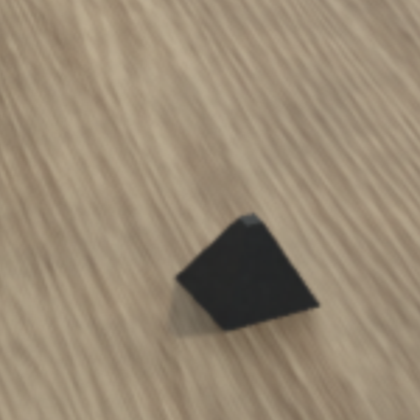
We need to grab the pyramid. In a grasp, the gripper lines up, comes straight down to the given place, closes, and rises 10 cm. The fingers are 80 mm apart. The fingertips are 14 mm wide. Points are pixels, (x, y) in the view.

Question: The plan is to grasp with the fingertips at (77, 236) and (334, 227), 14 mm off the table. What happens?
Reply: It slips out as the fingers close.
